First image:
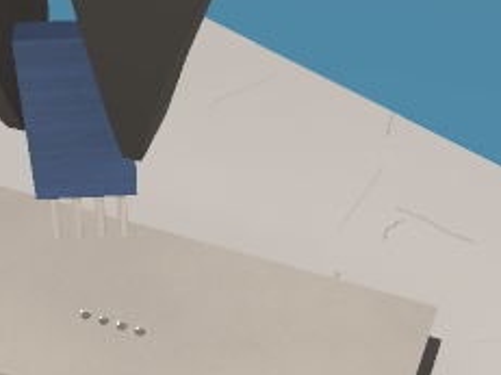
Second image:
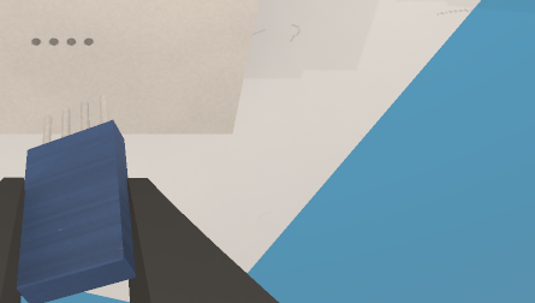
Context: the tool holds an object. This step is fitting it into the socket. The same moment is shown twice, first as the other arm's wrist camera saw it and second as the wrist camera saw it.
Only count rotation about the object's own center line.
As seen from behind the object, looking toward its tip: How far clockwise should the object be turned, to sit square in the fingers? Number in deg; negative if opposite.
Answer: 25

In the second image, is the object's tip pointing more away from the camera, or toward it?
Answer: away
